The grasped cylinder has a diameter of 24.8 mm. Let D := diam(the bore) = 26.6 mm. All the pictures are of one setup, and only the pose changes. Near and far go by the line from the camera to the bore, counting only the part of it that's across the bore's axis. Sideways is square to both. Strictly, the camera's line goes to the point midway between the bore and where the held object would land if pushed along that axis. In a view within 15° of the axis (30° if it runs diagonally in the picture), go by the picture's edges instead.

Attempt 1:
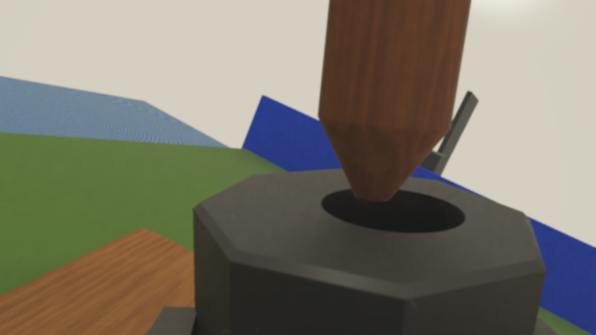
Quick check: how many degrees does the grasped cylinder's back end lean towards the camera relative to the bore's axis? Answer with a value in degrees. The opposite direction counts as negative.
-3.6

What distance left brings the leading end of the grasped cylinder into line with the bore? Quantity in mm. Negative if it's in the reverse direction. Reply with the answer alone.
-3.7

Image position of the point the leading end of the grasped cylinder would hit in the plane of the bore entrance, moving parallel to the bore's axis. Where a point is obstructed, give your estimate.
[371, 201]

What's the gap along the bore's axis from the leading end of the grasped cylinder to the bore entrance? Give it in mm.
0.9 mm

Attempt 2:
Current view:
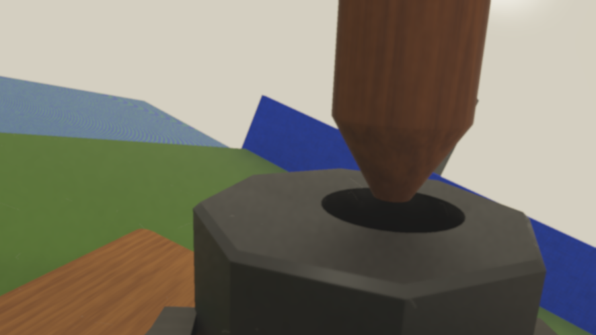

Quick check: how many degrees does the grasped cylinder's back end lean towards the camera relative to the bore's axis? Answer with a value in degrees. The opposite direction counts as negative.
0.0

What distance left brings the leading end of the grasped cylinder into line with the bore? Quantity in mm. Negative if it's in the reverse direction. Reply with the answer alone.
0.0

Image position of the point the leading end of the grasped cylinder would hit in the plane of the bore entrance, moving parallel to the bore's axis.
[390, 207]

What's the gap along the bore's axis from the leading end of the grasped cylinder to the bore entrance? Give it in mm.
2.1 mm

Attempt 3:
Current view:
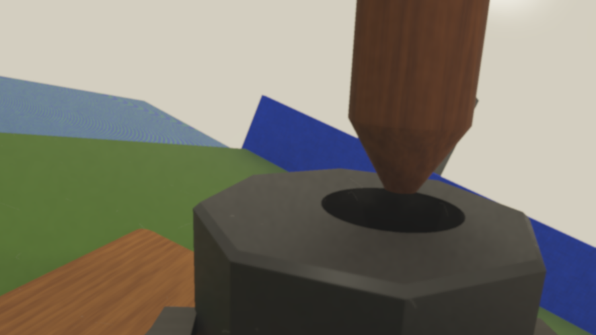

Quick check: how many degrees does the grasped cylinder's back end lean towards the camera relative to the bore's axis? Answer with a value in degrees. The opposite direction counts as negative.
-0.2

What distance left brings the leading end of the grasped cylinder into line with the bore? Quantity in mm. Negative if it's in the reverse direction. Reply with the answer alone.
1.5

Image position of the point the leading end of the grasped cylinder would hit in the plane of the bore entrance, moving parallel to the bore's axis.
[400, 190]

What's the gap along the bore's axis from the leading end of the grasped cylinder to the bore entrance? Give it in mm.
0.2 mm

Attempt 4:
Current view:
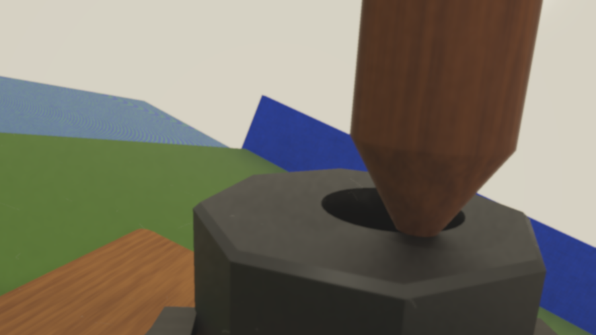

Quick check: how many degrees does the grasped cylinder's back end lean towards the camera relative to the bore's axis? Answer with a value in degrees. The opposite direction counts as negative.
-1.5

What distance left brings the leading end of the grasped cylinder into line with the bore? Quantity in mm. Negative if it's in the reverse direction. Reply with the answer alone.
4.9

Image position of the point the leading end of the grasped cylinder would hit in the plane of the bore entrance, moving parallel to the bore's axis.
[416, 230]

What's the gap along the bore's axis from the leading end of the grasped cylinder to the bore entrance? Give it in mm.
0.3 mm

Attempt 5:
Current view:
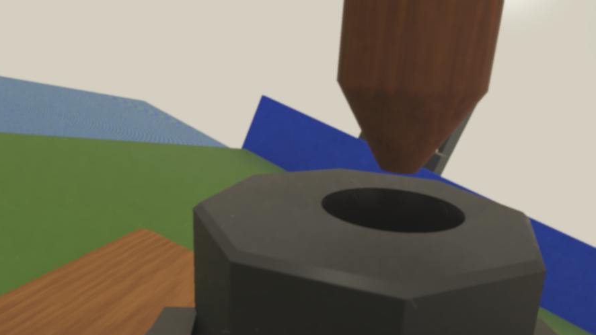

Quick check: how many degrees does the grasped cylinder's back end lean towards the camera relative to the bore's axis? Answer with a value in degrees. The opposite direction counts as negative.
1.4

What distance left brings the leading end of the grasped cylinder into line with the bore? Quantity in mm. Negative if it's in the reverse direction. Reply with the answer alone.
0.6

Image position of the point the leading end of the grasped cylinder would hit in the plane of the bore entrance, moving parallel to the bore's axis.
[393, 212]

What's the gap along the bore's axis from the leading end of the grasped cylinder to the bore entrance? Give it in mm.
8.3 mm

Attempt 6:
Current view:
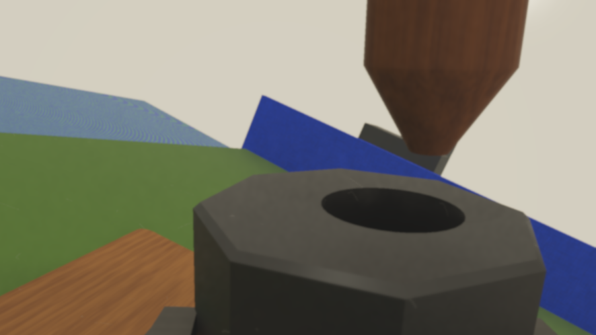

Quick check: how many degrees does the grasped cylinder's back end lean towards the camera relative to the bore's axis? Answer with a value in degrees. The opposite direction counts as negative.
1.7

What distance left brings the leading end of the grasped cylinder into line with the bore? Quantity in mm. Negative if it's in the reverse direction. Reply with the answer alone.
5.6

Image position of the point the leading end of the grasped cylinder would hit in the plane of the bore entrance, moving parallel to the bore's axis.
[421, 212]

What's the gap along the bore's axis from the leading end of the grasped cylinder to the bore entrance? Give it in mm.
11.5 mm

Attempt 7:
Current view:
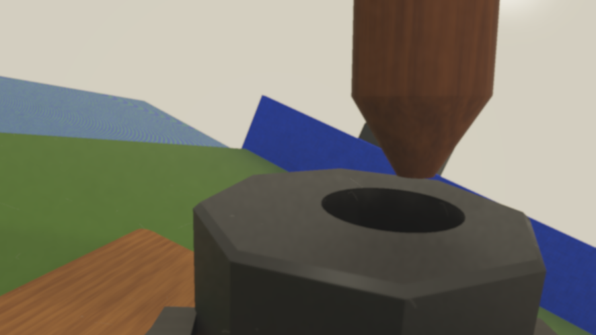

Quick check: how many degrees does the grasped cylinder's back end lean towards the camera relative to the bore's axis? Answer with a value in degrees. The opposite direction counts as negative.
-4.6

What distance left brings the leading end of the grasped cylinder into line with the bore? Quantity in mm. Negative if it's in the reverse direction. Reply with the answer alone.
3.8

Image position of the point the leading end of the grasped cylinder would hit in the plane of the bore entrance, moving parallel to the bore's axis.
[411, 205]

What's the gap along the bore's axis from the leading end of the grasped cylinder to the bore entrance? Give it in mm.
6.0 mm

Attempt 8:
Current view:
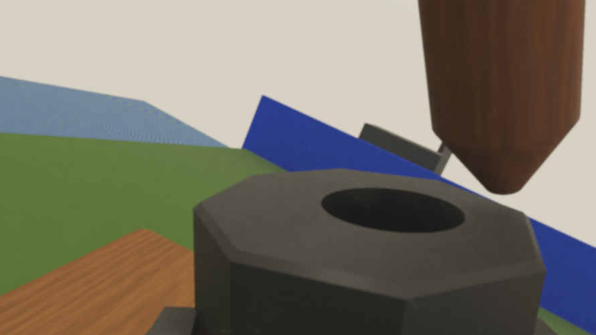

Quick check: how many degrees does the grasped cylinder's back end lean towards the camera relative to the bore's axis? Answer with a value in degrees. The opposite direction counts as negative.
16.9

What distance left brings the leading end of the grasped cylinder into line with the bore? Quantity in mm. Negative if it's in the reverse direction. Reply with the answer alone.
20.0

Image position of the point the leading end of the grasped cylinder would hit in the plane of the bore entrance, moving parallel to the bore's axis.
[501, 201]

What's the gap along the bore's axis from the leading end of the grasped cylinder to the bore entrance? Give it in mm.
3.3 mm
